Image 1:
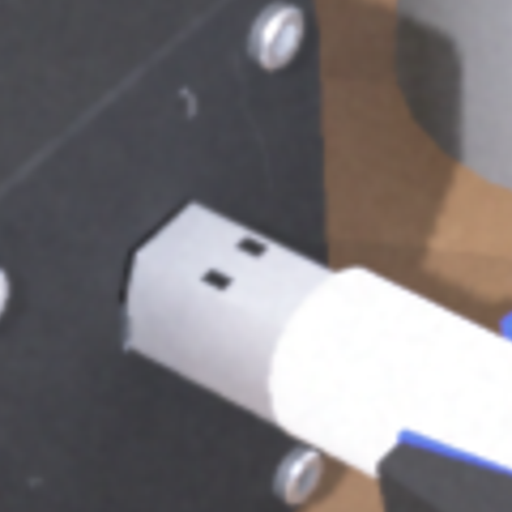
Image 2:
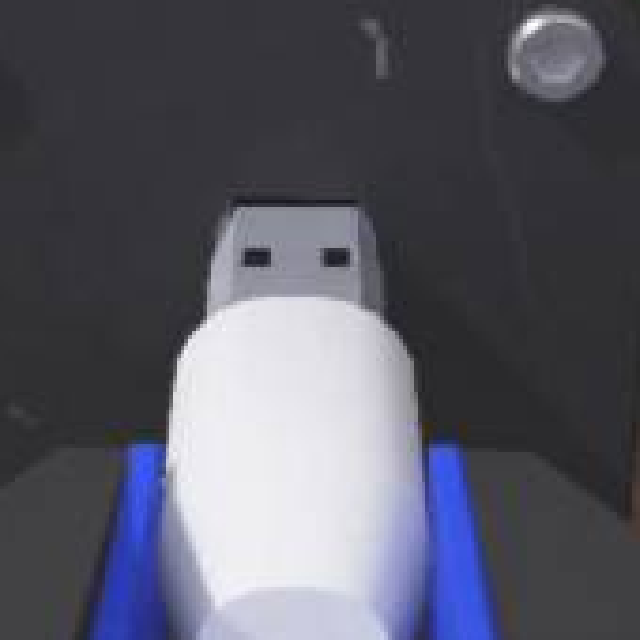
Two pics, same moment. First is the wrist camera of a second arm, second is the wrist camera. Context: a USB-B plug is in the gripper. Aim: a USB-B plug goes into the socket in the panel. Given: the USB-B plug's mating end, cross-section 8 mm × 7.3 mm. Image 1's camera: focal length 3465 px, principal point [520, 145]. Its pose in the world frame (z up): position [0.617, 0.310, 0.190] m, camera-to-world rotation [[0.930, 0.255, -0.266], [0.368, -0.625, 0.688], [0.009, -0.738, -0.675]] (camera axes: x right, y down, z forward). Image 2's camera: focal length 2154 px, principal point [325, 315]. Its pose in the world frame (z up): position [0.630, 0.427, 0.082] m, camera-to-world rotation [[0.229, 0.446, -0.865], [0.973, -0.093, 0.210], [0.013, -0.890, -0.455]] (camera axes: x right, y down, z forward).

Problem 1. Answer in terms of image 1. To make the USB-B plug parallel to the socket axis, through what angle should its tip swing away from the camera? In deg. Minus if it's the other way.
0.0

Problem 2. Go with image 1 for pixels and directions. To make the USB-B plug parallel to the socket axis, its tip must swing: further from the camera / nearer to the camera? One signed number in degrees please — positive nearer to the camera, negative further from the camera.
0.0

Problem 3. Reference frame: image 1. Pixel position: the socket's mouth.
[163, 268]

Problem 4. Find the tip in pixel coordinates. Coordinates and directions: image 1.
[165, 268]

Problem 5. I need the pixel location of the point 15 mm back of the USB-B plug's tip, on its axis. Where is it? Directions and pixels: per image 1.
[357, 367]

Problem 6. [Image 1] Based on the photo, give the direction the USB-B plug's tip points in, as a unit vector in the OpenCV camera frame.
[-0.83, -0.39, 0.41]

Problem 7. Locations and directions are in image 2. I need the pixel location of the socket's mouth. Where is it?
[294, 274]

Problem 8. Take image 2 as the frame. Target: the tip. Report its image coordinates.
[296, 275]

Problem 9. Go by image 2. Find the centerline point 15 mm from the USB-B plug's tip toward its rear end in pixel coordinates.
[294, 435]

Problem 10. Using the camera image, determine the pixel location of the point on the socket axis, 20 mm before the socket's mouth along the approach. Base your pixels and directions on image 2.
[292, 498]

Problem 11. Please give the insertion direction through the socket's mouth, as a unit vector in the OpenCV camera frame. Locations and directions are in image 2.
[-0.01, -0.46, 0.89]

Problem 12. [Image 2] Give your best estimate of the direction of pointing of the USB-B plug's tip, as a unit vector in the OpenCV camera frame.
[-0.01, -0.46, 0.89]

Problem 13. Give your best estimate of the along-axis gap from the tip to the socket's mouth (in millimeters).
0.2

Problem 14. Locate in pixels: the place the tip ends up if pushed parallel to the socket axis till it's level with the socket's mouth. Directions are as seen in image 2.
[296, 274]

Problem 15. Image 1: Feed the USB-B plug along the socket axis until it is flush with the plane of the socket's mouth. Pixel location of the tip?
[163, 267]
